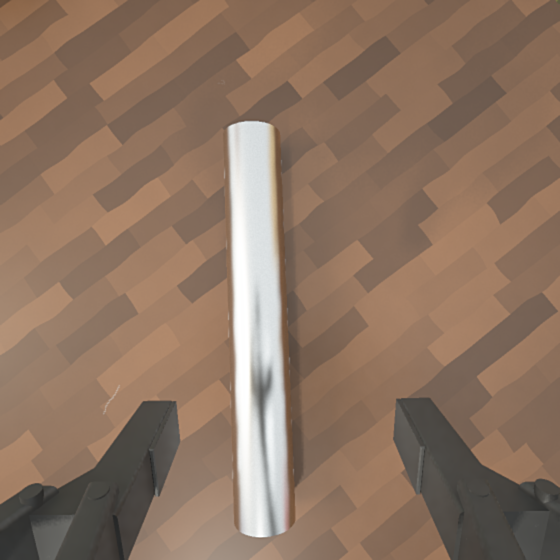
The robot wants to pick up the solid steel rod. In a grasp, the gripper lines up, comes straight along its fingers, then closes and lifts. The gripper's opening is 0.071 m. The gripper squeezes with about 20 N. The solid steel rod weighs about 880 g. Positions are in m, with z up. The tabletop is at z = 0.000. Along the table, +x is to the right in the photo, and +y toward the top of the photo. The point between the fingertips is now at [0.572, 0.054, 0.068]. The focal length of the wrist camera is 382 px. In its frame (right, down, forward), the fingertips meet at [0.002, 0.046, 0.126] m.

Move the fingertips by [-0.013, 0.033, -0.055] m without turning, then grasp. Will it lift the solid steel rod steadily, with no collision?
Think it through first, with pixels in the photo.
Open fingertips: [184, 317] and [332, 315]
Their height above the table: 0.013 m
Way in: clear.
The fingers overlap it by 0.019 m from their tips.
Width at the pads: 0.027 m
Once gripped, the pads press on it head-on.
Weight: about 880 g
Center of mass: [258, 319]
The pads can hold that.
Answer: Yes

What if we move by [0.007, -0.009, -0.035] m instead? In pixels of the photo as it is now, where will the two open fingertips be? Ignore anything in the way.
[218, 418] and [388, 416]

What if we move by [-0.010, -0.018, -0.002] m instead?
[149, 473] and [363, 472]

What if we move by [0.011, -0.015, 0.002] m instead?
[209, 471] and [431, 469]

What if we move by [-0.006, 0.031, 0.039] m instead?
[109, 333] and [412, 329]
